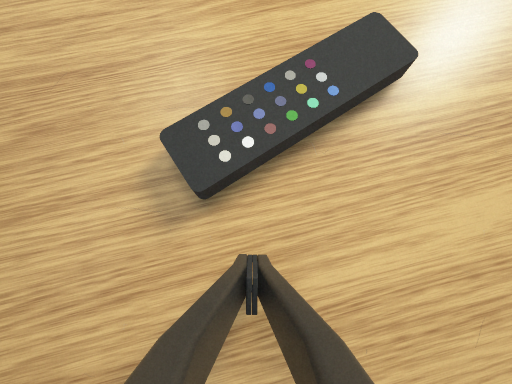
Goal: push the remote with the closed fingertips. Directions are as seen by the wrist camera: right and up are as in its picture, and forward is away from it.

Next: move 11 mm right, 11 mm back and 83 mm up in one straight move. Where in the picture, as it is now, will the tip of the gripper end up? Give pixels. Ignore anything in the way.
(272, 117)

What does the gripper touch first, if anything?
Nothing

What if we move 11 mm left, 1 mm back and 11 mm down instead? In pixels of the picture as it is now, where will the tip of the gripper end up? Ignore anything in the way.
(233, 289)

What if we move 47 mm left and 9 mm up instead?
(168, 253)
